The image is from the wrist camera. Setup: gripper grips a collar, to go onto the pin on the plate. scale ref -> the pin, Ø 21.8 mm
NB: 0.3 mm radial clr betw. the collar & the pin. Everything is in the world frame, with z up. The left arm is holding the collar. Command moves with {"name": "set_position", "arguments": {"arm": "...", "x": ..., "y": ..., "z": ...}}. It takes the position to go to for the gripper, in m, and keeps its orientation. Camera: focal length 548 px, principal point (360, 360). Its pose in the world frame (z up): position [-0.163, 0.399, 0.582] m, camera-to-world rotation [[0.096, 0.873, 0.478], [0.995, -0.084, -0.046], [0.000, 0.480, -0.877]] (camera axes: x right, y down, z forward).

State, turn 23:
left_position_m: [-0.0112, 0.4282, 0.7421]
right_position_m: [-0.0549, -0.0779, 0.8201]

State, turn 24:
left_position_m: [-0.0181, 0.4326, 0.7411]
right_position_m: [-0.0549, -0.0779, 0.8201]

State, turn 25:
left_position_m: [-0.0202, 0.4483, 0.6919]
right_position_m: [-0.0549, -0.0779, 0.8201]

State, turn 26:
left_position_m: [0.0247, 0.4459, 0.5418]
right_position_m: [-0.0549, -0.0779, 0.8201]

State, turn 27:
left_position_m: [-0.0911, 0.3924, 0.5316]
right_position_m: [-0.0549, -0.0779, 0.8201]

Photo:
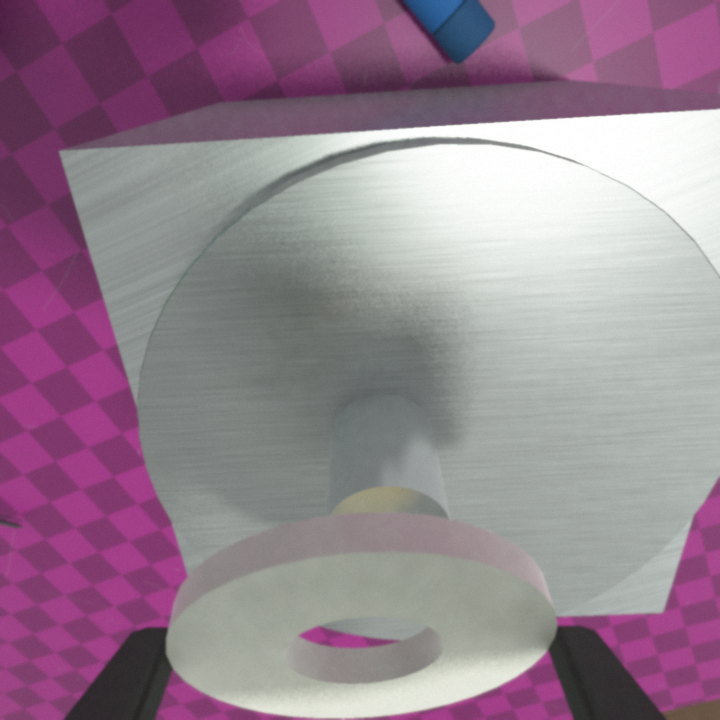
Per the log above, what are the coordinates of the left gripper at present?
[-0.0911, 0.3924, 0.5316]
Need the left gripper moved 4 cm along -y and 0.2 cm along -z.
{"name": "set_position", "arguments": {"arm": "left", "x": -0.0911, "y": 0.3524, "z": 0.5296}}
